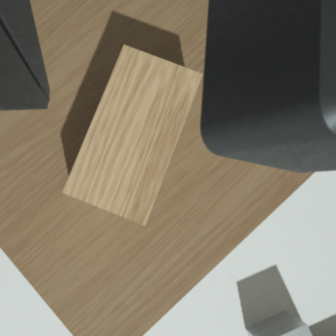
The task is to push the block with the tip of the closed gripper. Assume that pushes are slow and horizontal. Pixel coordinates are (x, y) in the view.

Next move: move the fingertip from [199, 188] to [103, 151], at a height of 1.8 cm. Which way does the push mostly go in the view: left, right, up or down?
left

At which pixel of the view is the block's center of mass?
[133, 139]

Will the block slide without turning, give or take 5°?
No
